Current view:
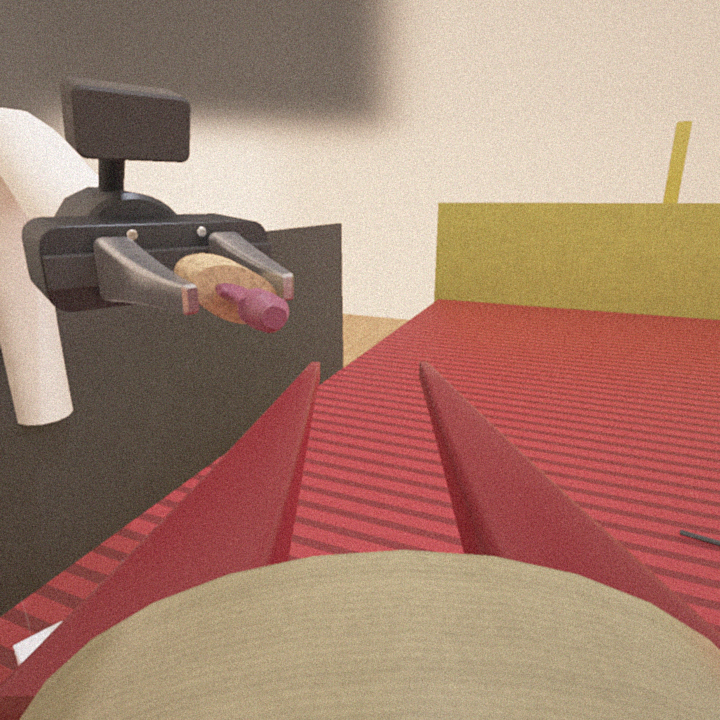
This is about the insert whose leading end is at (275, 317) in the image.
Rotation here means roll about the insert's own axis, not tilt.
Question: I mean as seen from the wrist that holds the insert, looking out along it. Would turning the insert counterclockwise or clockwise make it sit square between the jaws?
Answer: clockwise

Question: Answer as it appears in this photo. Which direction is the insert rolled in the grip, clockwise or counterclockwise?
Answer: clockwise

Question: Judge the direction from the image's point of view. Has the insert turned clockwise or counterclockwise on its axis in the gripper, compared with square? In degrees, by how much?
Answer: 26° clockwise
